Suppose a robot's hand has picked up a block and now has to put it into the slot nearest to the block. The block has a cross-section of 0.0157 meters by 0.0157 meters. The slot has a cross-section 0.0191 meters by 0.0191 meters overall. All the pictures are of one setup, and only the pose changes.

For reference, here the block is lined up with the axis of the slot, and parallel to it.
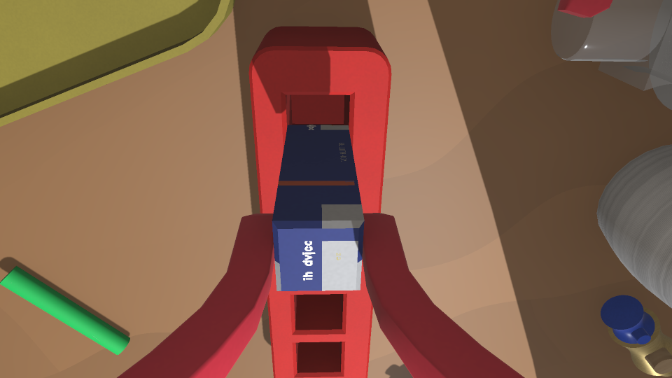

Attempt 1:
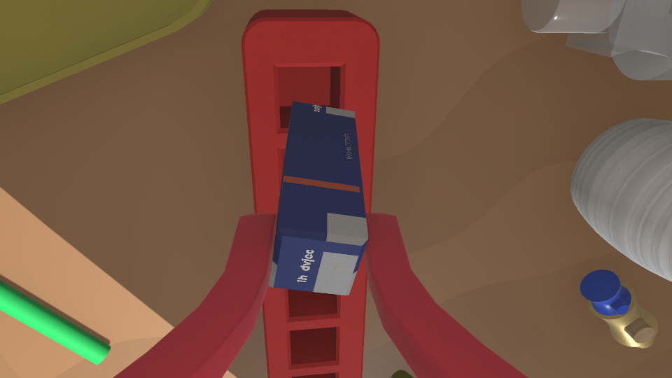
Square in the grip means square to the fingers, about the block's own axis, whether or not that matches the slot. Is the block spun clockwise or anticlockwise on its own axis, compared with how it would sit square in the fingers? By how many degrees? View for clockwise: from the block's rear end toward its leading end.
10 deg clockwise
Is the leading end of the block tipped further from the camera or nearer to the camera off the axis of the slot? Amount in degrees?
11 deg nearer
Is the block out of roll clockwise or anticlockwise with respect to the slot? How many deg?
10 deg clockwise
